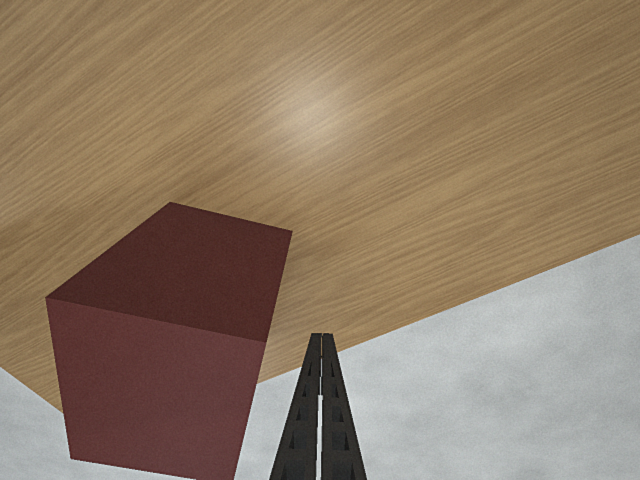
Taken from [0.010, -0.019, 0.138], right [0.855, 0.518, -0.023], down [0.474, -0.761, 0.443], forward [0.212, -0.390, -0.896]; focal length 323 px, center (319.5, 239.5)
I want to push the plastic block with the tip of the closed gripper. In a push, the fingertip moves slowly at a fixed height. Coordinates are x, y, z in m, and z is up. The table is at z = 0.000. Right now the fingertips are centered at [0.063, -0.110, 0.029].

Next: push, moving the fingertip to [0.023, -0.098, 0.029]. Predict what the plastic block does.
It slides, and turns counterclockwise by about 30° (seen from above).

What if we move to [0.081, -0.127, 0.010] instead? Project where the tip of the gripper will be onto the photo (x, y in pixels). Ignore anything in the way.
[334, 352]

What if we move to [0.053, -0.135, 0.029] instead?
[275, 368]
